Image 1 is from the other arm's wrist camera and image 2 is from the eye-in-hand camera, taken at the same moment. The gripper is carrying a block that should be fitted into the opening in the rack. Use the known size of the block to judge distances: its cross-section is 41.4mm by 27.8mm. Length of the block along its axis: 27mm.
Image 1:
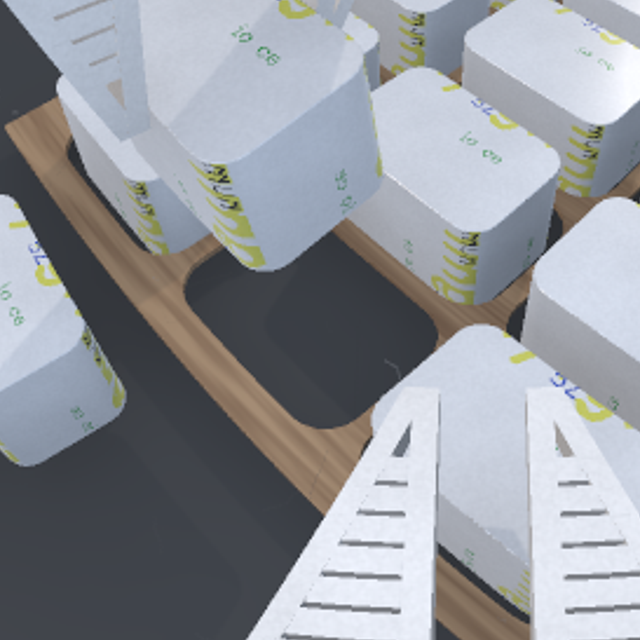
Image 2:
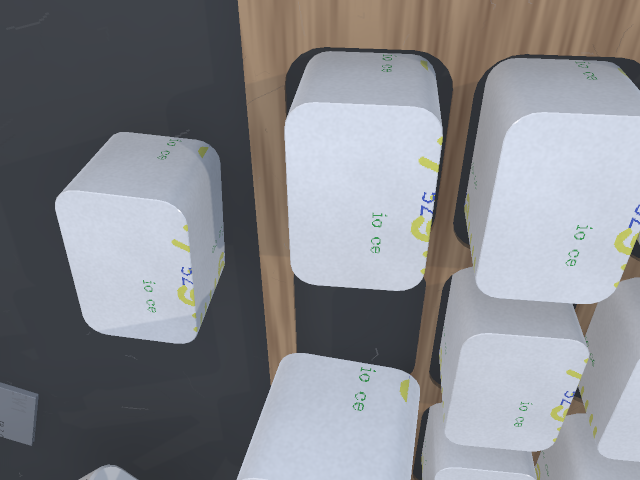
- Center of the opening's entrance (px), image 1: (306, 309)
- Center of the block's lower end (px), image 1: (251, 155)
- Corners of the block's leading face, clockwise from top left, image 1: (121, 134), (244, 50), (398, 175), (262, 285)
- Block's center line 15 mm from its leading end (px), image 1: (229, 94)
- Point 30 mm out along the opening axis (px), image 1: (288, 213)
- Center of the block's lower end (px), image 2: (346, 426)
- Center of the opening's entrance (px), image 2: (356, 327)
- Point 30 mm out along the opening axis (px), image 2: (348, 420)
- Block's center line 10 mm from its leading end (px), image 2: (337, 469)
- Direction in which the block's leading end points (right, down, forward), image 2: [0.22, -0.58, 0.78]
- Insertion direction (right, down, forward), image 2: [0.11, -0.59, 0.80]
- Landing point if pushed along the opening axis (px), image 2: (357, 304)
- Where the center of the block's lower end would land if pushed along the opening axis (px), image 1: (278, 283)

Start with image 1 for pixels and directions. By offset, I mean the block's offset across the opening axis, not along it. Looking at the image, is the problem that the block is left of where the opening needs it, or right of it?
It's left of it.

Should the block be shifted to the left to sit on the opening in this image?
No

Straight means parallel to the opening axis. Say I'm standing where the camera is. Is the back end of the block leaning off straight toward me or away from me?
Toward

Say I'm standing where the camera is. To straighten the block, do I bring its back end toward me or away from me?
Away

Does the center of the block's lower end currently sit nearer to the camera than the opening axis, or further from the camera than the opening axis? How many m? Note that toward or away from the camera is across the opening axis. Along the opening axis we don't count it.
0.0073 m further

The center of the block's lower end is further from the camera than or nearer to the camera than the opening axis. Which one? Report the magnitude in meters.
0.0073 m further

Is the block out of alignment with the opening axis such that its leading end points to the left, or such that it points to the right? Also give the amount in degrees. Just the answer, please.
5.4 degrees right

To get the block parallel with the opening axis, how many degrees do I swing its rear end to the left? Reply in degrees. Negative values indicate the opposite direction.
-5.4

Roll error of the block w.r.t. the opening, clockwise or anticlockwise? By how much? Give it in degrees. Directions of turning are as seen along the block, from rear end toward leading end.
0.0 degrees
